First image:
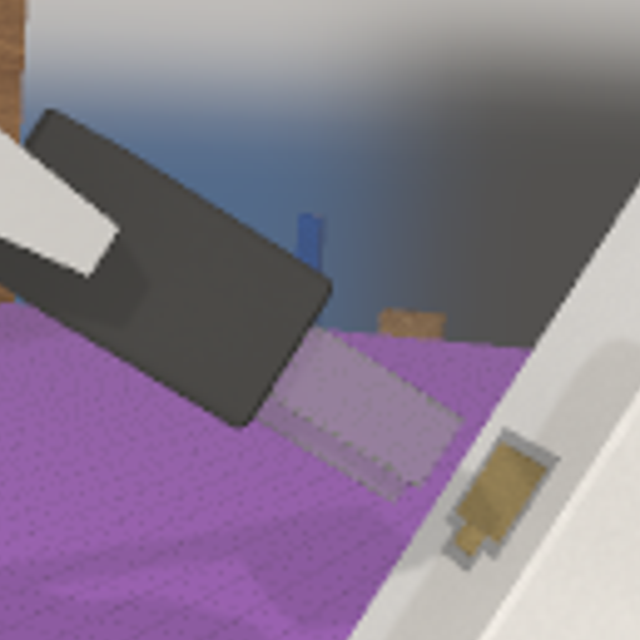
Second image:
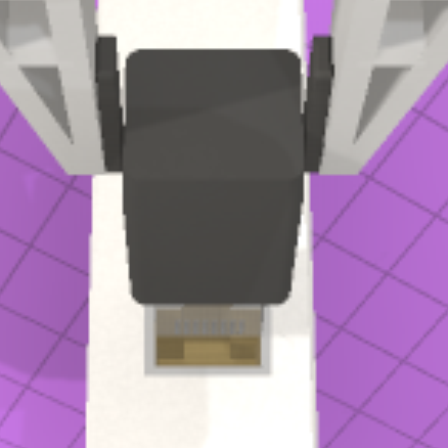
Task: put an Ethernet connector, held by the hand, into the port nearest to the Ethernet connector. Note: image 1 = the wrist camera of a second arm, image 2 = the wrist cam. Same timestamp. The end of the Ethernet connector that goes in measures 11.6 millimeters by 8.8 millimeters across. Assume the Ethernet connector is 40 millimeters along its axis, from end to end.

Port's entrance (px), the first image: (500, 491)
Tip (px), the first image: (424, 442)
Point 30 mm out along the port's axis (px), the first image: (198, 300)
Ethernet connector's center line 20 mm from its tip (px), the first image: (220, 314)
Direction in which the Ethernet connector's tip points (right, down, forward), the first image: [0.81, 0.48, 0.33]
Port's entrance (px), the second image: (207, 337)
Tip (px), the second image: (209, 309)
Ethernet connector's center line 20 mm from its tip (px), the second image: (210, 223)
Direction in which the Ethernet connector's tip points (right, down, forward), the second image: [0.00, 0.35, 0.94]
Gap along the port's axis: 8 mm
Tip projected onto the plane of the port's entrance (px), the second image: (208, 337)
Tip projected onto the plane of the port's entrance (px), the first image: (499, 490)
